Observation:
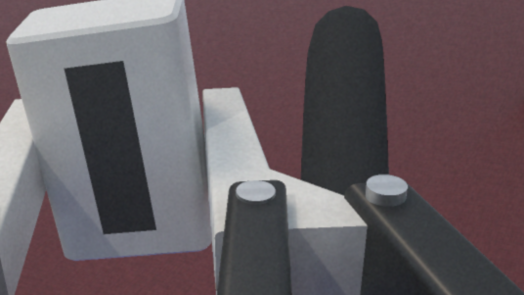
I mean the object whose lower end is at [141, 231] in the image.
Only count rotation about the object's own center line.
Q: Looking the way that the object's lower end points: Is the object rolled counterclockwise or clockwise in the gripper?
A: clockwise
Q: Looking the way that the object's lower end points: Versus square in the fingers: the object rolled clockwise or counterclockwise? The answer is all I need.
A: clockwise
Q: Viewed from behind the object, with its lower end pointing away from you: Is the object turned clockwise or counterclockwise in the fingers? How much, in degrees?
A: 5° clockwise
